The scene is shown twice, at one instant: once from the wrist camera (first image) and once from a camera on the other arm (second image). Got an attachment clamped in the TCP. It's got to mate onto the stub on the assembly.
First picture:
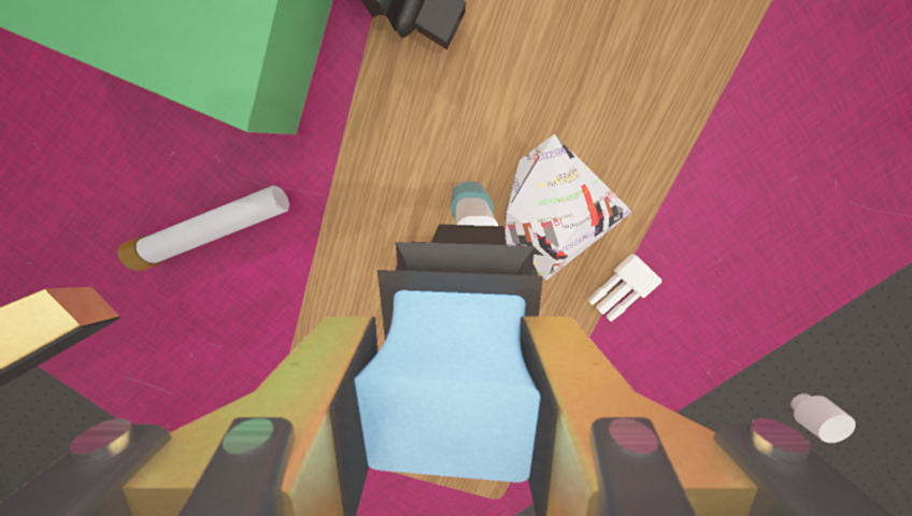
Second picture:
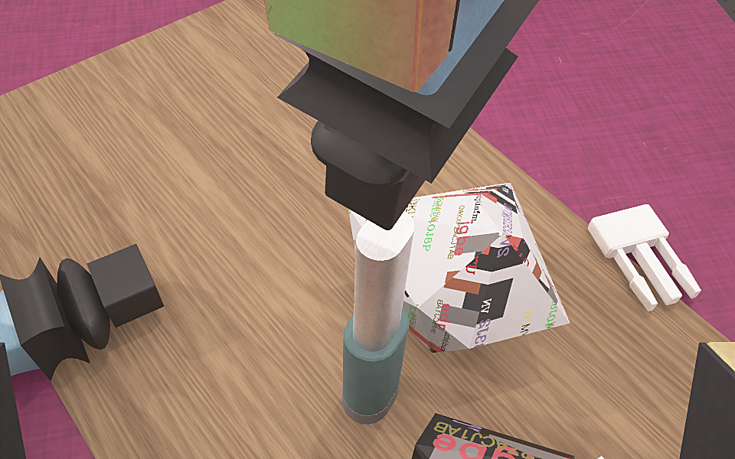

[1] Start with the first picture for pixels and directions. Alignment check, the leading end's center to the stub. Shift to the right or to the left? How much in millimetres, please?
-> right, 3.9 mm
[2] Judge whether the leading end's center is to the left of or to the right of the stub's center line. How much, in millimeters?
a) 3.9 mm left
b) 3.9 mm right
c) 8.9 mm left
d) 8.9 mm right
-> a
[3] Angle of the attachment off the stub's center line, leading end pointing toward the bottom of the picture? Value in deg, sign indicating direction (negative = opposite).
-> -7
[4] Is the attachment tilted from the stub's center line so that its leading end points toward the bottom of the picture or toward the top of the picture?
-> up
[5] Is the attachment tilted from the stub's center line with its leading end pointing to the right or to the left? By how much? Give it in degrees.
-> right, 5°
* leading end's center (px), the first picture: (470, 247)
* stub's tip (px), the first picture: (477, 230)
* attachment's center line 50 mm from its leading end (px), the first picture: (458, 334)
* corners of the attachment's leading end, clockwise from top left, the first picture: (437, 223), (505, 225), (502, 271), (438, 268)
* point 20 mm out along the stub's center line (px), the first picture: (480, 243)
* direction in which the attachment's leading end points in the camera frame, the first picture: [0.09, -0.42, 0.90]
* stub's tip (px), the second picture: (385, 232)
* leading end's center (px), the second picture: (382, 176)
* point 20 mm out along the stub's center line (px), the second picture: (390, 184)
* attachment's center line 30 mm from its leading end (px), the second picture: (398, 92)
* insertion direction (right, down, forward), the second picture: [-0.03, 0.59, 0.81]
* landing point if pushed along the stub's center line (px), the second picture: (377, 242)
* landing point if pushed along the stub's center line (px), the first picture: (468, 230)
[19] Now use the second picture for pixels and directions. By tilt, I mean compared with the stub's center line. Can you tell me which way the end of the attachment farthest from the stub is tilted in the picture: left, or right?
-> Right
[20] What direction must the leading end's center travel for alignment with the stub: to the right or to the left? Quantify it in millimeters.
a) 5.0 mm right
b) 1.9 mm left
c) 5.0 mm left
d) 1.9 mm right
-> d
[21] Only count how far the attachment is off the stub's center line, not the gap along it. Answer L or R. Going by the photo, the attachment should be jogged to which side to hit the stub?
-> R
